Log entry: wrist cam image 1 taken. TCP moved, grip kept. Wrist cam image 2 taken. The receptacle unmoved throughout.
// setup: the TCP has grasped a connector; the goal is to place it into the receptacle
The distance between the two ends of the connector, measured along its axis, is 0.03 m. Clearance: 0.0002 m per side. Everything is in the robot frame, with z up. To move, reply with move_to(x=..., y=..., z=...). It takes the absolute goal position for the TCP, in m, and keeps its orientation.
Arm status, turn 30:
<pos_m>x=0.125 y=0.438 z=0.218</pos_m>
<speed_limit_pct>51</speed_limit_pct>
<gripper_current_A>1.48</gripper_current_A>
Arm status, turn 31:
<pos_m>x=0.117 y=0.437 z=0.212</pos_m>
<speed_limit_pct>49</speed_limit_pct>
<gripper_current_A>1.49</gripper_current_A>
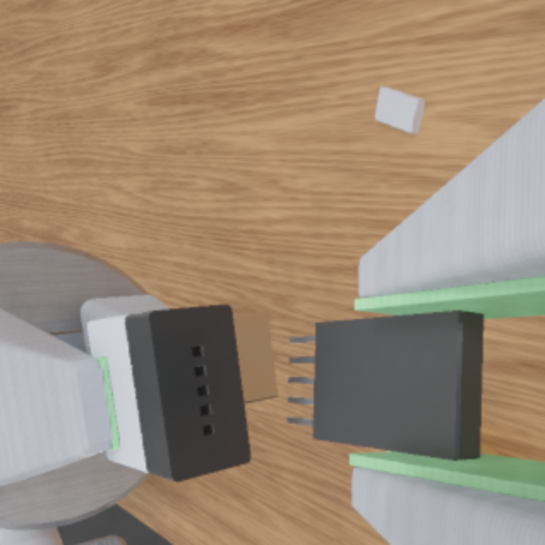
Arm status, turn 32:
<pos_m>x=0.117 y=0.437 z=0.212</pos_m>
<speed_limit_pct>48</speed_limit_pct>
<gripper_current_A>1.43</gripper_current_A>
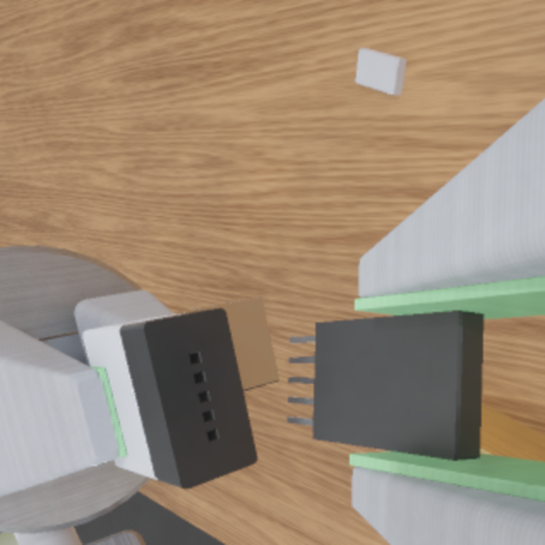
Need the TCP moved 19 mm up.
move_to(x=0.117, y=0.437, z=0.231)
